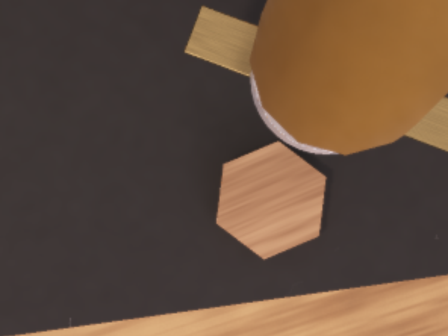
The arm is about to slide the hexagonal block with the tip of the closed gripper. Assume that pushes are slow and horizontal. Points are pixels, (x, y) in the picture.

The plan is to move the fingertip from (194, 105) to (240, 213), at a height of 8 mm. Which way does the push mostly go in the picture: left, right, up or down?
down

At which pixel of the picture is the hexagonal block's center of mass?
(270, 200)

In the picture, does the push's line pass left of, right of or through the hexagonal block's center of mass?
Left of it

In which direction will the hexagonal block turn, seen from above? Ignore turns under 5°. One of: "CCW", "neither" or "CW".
CCW
